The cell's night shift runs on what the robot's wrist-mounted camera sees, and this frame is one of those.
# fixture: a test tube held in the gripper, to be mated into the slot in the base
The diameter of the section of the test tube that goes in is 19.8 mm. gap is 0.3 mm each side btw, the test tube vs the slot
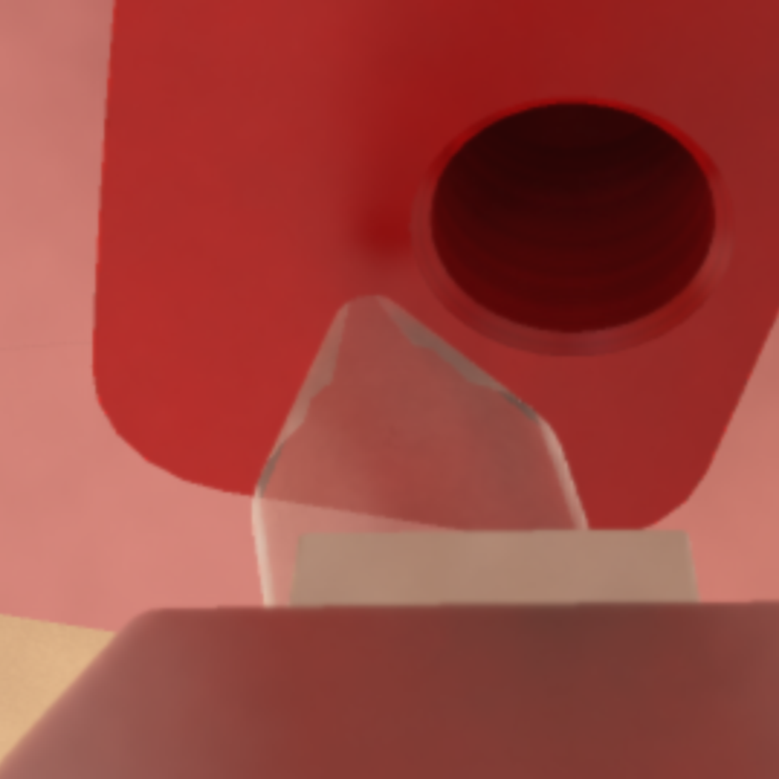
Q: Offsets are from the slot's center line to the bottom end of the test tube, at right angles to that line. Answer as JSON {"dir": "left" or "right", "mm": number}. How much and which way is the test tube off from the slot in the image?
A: {"dir": "left", "mm": 13.9}
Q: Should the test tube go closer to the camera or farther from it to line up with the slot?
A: Closer
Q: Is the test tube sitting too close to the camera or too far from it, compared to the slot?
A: Too far
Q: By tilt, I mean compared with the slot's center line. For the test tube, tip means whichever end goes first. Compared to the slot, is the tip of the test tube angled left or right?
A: Left.
